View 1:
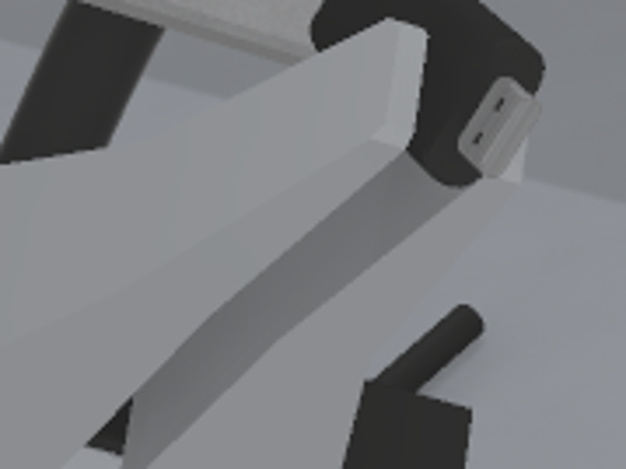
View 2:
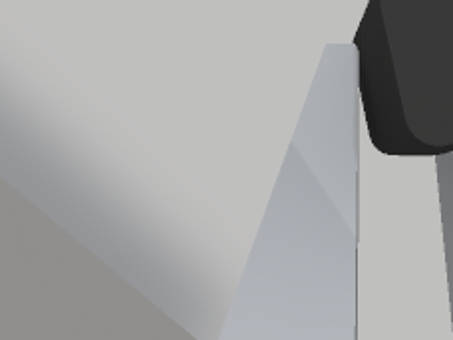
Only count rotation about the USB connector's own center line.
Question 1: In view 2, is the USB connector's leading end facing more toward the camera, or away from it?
Away
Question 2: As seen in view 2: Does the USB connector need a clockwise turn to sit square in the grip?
Yes
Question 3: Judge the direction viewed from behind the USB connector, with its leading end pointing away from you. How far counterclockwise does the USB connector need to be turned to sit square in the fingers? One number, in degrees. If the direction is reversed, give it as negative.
-12
